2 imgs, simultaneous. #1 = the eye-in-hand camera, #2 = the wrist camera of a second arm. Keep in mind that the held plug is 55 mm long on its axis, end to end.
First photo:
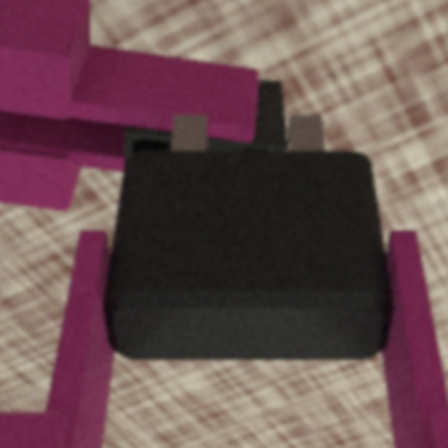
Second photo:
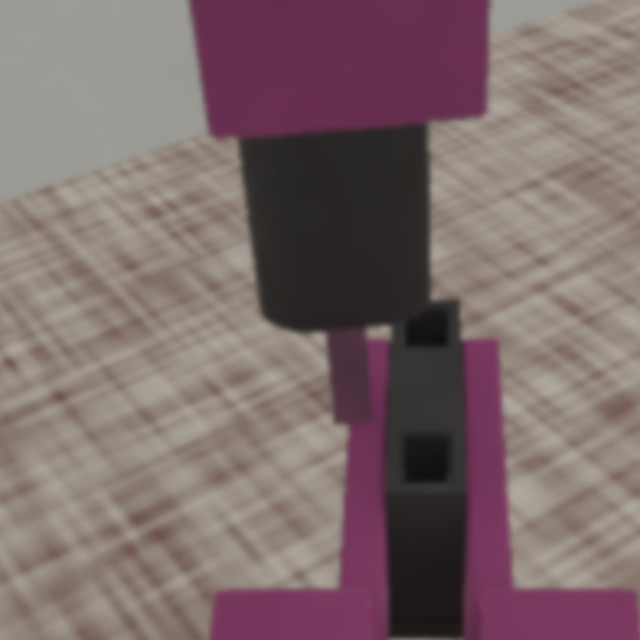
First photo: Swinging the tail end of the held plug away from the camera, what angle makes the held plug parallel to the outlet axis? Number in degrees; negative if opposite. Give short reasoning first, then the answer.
If it were straight, the held plug would be seen about 37° from end-on
It's seen about 36° from end-on
Its tail end leans 37 - 36 = 1° closer to the camera, so its tip points farther from the camera
So: +1

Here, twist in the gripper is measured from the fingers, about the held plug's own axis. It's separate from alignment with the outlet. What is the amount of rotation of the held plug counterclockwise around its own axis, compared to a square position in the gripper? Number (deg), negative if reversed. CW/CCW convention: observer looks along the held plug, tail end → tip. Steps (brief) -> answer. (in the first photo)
Across its tip, its midline runs from x=175, y=122 to x=321, y=122
Square in the fingers, that would run from x=175, y=122 to x=321, y=122
So it's rolled about 0°
So: 0

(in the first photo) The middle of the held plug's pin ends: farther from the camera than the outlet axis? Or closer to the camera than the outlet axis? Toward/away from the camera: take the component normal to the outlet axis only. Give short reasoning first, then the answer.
The first photo: tip at x=248, y=122, outlet at x=205, y=155
The second photo: tip at x=341, y=341, outlet at x=426, y=387
Let g be the gap along the axis, d the offset away from the first photo's camera, and s the offset to the right in the first photo
s ≈ 8.6 mm
In the first photo it looks -6.4 mm out along the axis: 0.62 g + 0.78 d - 0.03 s = -6.4
In the second photo it looks -9.4 mm across the axis (right is positive): 0.99 d - 0.13 s = -9.4
Solving: g = 0.6 mm, d = -8.4 mm
So: closer

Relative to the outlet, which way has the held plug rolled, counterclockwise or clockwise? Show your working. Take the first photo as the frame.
Across its tip, its midline runs from x=175, y=122 to x=321, y=122
Matched to the outlet, that would run from x=175, y=114 to x=319, y=130
So it's rolled about 8° counterclockwise
So: counterclockwise
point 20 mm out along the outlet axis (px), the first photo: x=205, y=222
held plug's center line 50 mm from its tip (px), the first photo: x=248, y=311
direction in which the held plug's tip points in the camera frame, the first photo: [0.00, -0.72, 0.70]
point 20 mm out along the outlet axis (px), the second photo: x=426, y=228
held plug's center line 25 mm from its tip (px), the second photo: x=326, y=143
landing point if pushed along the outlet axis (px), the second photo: x=342, y=345
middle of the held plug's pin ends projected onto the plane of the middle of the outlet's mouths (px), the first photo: x=248, y=120

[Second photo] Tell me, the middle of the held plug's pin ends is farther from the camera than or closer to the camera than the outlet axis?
farther

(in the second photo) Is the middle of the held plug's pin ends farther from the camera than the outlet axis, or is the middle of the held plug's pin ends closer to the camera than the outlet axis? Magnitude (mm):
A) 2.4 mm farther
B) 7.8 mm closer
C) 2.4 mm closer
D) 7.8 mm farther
D
